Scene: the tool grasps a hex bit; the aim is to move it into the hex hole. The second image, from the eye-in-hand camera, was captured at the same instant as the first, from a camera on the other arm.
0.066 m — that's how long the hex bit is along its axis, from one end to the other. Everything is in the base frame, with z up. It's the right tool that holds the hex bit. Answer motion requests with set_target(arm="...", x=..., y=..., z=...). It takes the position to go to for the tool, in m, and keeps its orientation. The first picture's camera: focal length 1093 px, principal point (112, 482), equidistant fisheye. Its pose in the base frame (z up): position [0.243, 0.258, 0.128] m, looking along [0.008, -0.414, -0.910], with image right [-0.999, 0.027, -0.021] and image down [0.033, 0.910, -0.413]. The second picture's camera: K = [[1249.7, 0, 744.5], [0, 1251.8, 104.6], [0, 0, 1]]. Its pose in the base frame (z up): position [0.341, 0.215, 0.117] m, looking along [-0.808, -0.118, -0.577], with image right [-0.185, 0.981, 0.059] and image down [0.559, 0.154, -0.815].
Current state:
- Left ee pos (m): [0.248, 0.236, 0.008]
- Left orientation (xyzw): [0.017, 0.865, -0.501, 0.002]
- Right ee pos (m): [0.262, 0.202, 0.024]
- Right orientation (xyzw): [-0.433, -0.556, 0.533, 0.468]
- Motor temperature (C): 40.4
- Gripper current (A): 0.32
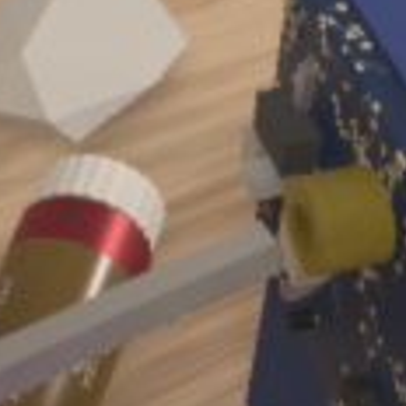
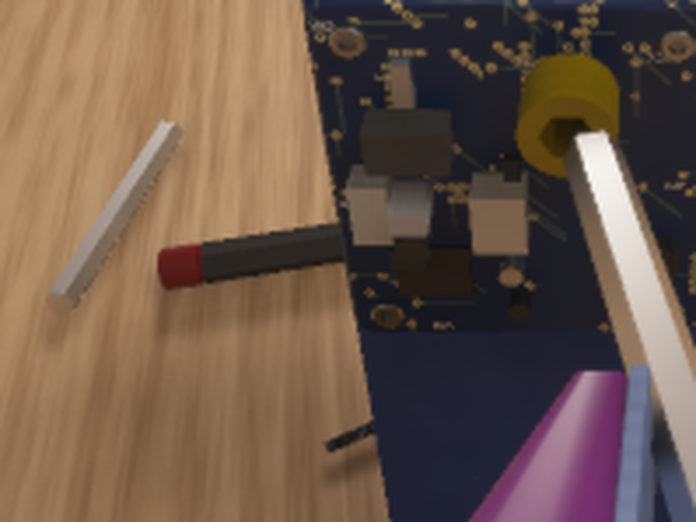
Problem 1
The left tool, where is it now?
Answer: [0.248, 0.236, 0.008]
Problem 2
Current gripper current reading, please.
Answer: 0.32 A
